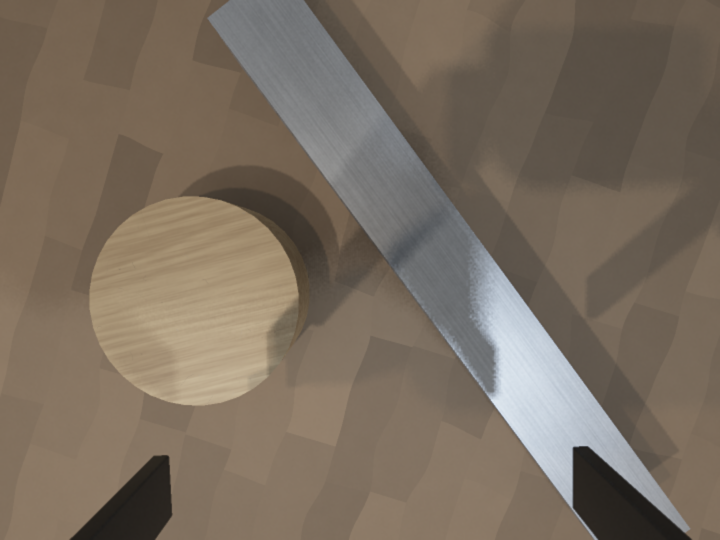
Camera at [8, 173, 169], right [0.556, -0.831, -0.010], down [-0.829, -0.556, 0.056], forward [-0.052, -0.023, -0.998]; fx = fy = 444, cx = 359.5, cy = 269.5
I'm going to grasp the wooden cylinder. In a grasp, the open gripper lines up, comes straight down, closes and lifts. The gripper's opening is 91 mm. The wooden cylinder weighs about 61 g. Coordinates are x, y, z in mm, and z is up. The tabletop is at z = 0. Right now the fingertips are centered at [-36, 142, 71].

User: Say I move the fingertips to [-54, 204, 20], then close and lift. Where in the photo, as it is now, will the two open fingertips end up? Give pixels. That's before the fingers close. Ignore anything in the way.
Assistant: [55, 350] and [320, 344]

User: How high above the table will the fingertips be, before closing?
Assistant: 20 mm

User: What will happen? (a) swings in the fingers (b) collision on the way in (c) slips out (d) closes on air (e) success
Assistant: e
